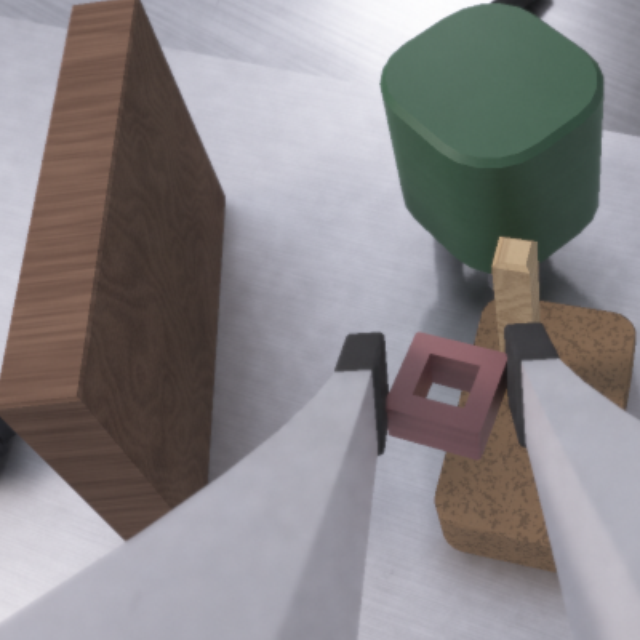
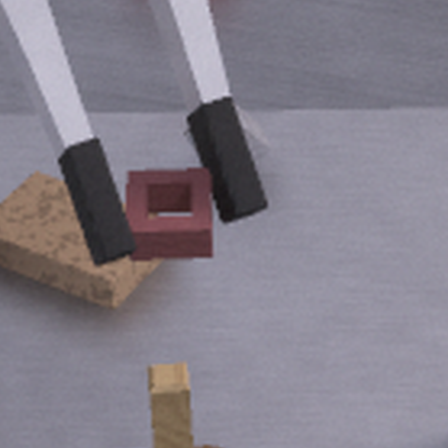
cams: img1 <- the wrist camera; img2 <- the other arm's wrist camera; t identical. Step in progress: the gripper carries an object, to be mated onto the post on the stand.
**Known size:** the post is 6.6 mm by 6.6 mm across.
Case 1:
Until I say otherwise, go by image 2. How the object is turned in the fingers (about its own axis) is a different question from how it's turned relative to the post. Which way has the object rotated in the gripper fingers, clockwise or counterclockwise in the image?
Clockwise
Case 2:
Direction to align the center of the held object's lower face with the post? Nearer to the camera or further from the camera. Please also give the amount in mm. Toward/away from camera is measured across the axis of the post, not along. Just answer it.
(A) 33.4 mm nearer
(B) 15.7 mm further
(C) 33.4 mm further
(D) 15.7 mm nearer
A
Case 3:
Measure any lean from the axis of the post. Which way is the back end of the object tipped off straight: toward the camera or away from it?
The back end is tipped toward the camera.
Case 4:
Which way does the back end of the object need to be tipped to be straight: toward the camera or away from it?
The back end needs to be tipped away from the camera.
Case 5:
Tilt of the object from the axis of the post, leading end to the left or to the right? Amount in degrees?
1° right
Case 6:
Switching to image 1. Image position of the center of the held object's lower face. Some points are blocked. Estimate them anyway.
[448, 409]
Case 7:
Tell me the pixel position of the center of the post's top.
[514, 251]
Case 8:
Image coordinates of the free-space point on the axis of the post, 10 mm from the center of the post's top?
[511, 216]
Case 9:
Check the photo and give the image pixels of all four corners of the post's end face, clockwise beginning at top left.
[503, 238], [531, 242], [525, 265], [497, 261]
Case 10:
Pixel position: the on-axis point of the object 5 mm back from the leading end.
[447, 390]
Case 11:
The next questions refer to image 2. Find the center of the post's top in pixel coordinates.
[167, 374]
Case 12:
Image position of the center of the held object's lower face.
[171, 229]
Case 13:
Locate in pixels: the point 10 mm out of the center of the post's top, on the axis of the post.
[164, 329]
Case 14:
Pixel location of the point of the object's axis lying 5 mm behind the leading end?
[169, 210]
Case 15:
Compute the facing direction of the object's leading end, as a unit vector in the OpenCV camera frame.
[0.01, 0.59, 0.80]
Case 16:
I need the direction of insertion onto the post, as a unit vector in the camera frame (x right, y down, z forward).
[0.01, 0.71, 0.71]
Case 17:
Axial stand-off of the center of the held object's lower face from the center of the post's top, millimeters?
3.8 mm
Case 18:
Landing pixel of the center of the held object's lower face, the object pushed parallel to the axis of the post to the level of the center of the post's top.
[172, 246]
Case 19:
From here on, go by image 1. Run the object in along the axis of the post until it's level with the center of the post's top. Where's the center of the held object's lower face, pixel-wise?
[450, 420]
